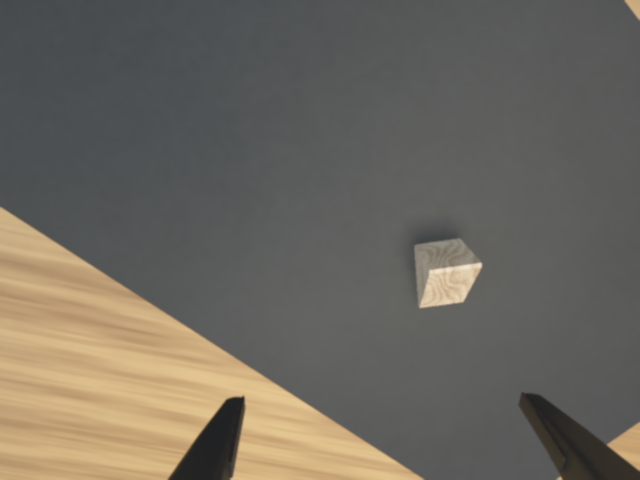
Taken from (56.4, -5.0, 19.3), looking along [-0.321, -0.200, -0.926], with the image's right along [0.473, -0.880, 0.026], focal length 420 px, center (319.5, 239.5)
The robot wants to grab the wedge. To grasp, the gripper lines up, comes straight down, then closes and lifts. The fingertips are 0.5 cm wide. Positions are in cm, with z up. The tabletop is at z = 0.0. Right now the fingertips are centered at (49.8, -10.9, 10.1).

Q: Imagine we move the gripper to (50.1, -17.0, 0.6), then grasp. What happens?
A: It slips out as the fingers close.

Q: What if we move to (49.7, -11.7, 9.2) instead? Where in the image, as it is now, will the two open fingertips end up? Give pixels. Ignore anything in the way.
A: (273, 392) and (524, 389)
